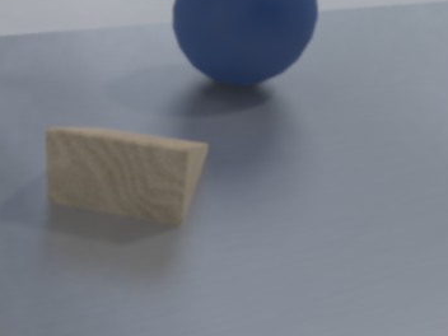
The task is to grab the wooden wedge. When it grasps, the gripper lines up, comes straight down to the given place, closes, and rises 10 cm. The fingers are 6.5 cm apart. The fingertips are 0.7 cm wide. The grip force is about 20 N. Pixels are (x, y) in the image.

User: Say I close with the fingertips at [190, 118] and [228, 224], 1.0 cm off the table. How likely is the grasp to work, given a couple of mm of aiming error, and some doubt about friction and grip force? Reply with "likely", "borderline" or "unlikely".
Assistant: unlikely
